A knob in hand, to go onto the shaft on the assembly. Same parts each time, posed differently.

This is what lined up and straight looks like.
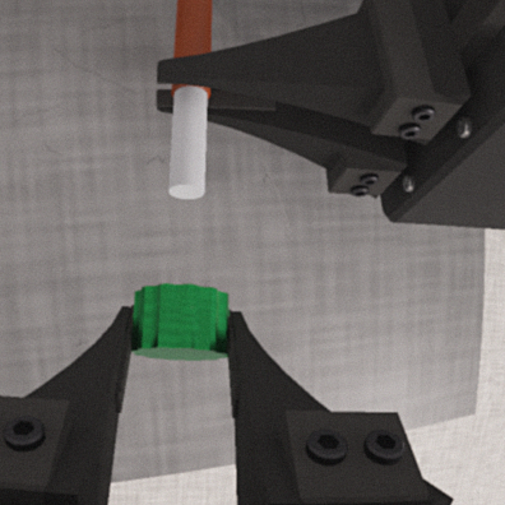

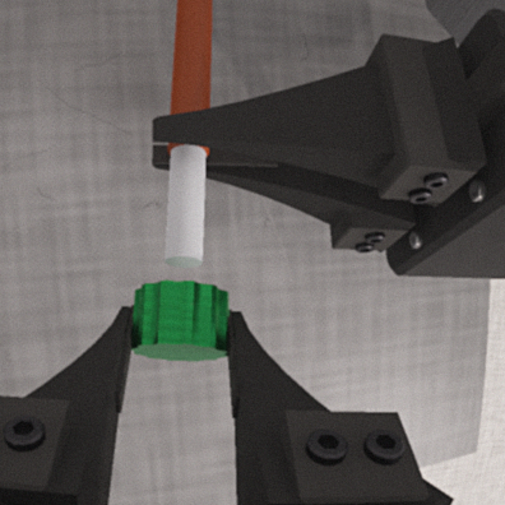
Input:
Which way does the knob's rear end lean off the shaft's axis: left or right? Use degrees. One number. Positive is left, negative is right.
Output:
0

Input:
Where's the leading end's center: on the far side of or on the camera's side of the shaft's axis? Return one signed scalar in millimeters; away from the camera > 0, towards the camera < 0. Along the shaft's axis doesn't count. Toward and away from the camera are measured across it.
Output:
1.8

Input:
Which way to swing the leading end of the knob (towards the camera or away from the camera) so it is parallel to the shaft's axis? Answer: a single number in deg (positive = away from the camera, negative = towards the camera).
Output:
-2

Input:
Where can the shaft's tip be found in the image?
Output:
[183, 262]

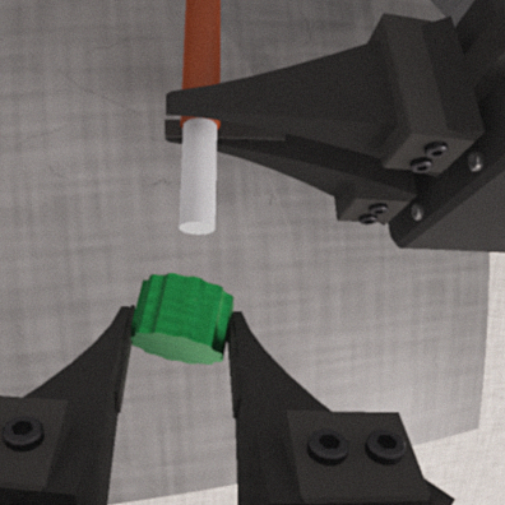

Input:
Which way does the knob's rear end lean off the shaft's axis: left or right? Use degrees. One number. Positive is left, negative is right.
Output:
10

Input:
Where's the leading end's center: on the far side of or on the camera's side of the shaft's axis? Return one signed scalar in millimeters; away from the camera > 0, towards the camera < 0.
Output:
-1.1

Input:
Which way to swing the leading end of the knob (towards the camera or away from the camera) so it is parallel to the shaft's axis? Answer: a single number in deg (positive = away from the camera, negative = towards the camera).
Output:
-7

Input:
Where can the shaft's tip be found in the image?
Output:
[197, 228]

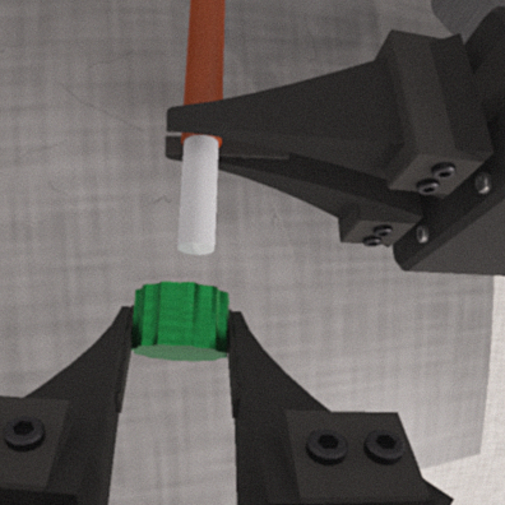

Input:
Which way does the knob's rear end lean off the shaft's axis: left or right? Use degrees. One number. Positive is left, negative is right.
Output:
0

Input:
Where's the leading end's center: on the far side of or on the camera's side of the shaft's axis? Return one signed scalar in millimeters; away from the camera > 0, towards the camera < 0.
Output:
1.1

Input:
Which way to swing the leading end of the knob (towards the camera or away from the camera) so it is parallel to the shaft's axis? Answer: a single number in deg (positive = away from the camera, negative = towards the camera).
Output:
0

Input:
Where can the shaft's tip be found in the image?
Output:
[195, 248]

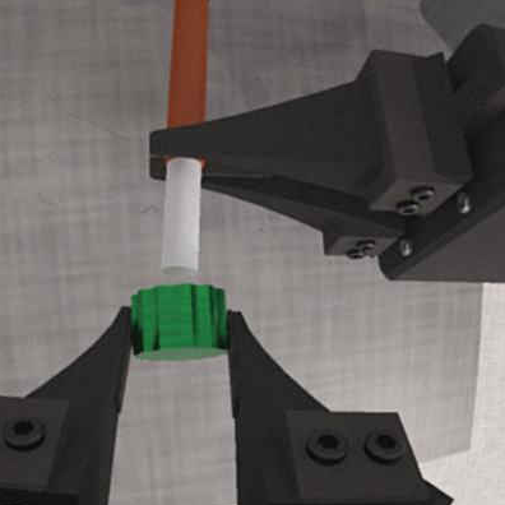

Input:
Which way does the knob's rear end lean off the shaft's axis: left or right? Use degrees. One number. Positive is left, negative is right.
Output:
-5

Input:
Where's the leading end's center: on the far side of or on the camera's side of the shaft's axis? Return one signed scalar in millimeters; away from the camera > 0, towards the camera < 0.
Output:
-4.0

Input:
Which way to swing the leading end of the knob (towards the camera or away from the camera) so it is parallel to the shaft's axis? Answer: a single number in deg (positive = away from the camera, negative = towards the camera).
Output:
0

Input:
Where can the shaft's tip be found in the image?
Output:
[179, 271]
